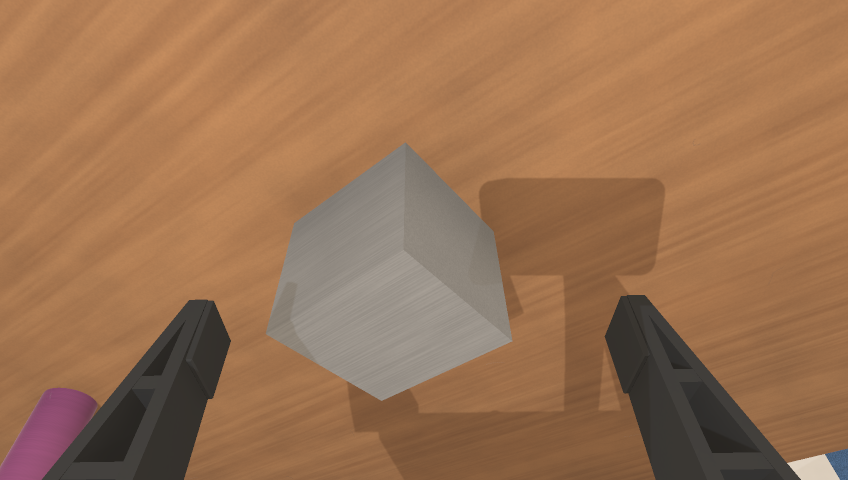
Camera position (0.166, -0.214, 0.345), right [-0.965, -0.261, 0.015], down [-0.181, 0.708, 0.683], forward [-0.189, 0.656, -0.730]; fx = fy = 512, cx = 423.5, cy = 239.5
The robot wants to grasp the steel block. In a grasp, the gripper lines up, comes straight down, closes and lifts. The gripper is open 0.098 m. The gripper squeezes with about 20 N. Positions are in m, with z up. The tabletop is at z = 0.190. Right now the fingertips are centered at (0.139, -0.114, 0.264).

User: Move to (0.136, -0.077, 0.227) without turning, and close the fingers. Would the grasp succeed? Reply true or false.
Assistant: true

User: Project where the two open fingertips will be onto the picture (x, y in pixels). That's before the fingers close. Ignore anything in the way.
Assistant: (261, 300) and (537, 297)

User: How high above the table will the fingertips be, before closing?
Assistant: 0.037 m

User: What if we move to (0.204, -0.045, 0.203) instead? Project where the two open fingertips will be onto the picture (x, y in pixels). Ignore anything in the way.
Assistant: (96, 279) and (340, 276)

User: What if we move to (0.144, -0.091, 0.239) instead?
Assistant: (228, 299) and (537, 295)
